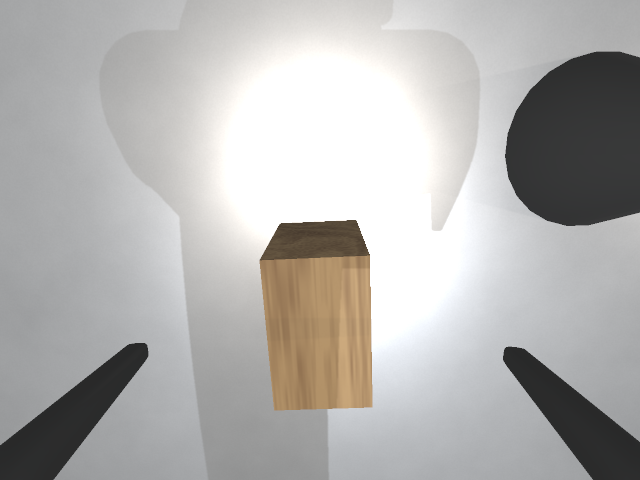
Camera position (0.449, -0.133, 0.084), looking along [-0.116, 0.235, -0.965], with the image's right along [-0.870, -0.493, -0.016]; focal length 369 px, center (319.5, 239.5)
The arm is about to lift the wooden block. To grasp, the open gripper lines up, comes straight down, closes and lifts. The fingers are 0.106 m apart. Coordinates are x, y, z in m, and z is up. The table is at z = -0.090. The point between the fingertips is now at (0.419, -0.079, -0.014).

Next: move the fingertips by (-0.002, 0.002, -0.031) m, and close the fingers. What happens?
It's held firmly, and lifts cleanly.

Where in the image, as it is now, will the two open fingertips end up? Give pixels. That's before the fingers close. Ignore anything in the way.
(188, 313) and (466, 316)

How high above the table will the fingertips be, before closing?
0.045 m
